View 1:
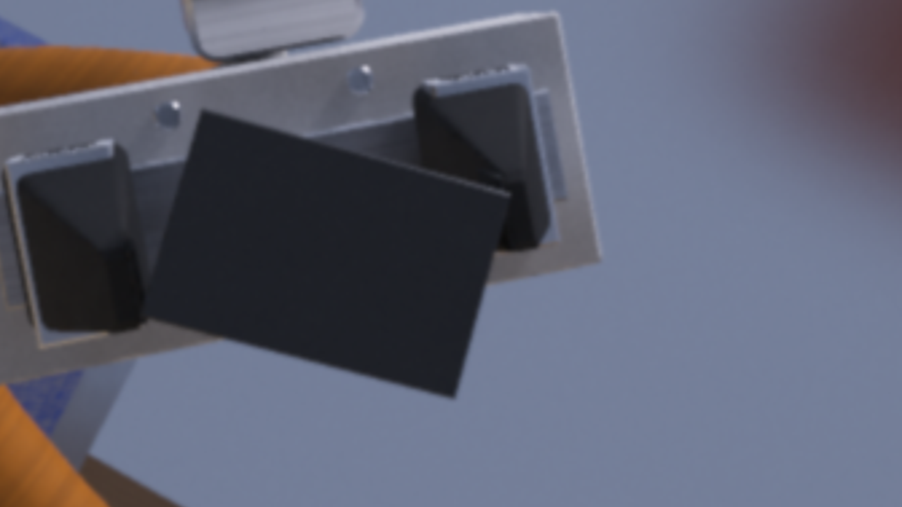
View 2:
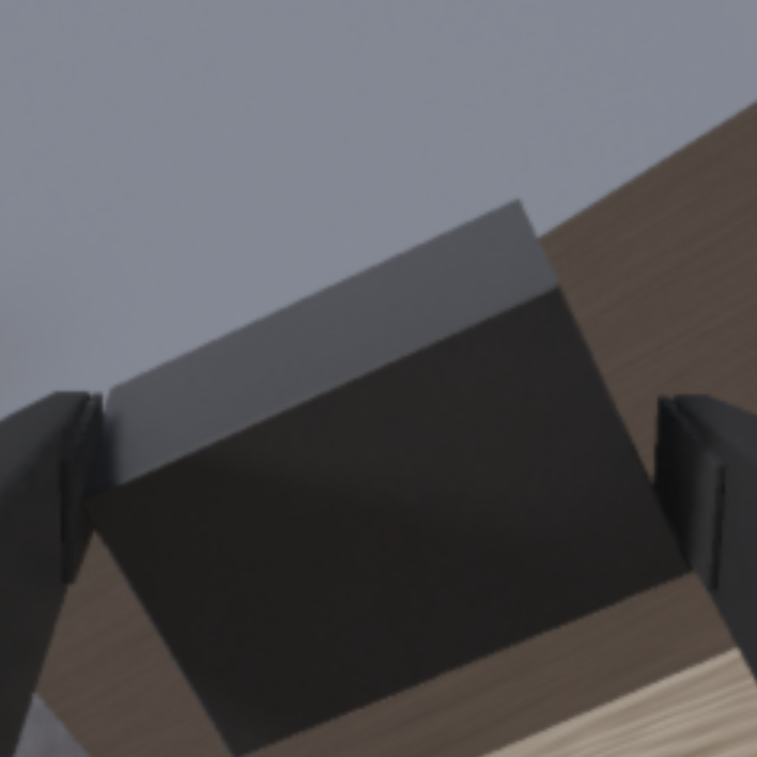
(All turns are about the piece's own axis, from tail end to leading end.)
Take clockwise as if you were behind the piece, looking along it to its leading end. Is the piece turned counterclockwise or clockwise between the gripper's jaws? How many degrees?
Counterclockwise, 27°
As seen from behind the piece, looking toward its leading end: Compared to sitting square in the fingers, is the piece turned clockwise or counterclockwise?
Counterclockwise
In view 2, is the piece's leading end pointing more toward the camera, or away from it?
Away
